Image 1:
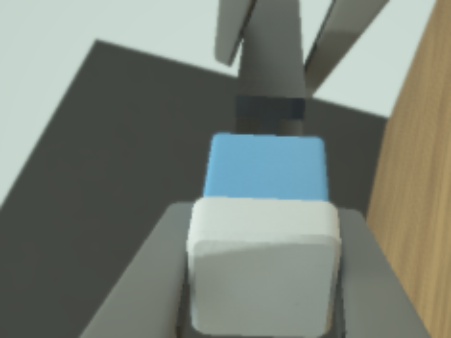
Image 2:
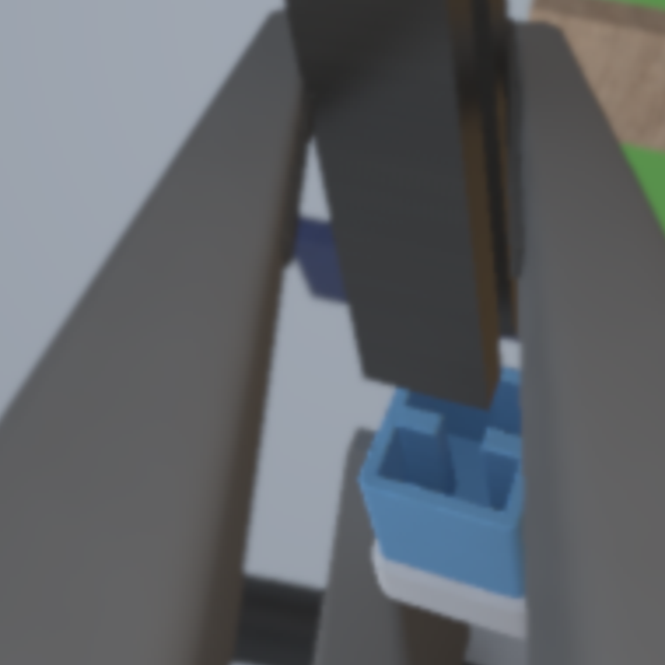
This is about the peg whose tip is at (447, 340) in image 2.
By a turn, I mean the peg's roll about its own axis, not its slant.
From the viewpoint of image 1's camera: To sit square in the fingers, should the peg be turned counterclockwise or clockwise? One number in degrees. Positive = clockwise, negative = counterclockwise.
19

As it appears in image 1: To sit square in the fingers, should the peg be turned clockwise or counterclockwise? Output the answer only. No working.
Clockwise
